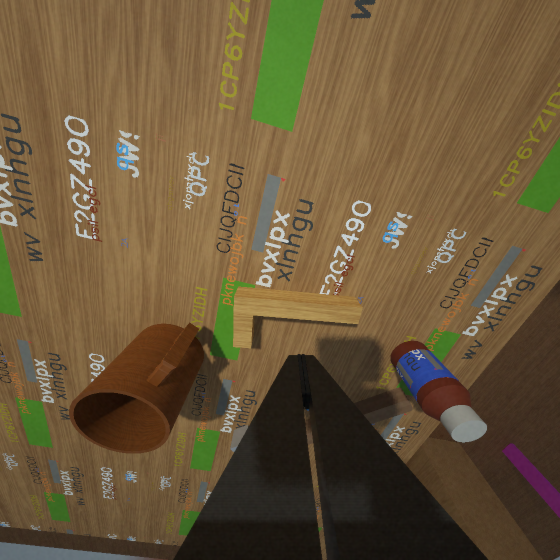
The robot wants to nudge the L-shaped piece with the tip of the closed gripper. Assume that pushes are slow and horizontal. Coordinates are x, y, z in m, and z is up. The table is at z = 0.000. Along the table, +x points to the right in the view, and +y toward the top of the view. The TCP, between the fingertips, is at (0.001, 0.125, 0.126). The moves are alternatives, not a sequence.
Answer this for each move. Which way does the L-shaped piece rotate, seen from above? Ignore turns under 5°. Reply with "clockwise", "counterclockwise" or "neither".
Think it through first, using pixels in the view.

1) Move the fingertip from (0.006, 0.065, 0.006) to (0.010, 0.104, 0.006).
Center of mass: (283, 310)
Path: (293, 322) to (298, 291)
Looking along the push, its line passes 0.013 m right of the center of mass.
Pushing on the right turns it counterclockwise.
Answer: counterclockwise

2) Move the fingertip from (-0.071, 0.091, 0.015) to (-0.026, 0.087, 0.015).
Center of mass: (283, 310)
Path: (219, 306) to (262, 309)
The line of the push goes through the center of mass.
That leaves almost no lever to turn it.
Answer: neither

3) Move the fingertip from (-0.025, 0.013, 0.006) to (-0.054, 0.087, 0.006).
Center of mass: (283, 310)
Path: (266, 359) to (236, 305)
Looking along the push, its line passes 0.045 m left of the center of mass.
Pushing on the left turns it clockwise.
Answer: clockwise

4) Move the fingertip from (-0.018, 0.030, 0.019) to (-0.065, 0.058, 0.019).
Center of mass: (283, 310)
Path: (271, 356) to (227, 335)
Looking along the push, its line passes 0.053 m left of the center of mass.
Pushing on the left turns it clockwise.
Answer: clockwise

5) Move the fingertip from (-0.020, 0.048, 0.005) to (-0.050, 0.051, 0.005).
Center of mass: (283, 310)
Path: (269, 334) to (243, 332)
Looking along the push, its line passes 0.038 m left of the center of mass.
Pushing on the left turns it clockwise.
Answer: clockwise

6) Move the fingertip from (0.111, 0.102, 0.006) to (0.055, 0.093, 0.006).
Center of mass: (283, 310)
Path: (396, 292) to (340, 300)
Looking along the push, its line passes 0.002 m left of the center of mass.
That leaves almost no lever to turn it.
Answer: neither

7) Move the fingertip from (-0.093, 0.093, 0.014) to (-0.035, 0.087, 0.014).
Center of mass: (283, 310)
Path: (197, 304) to (254, 309)
The line of the push goes through the center of mass.
That leaves almost no lever to turn it.
Answer: neither
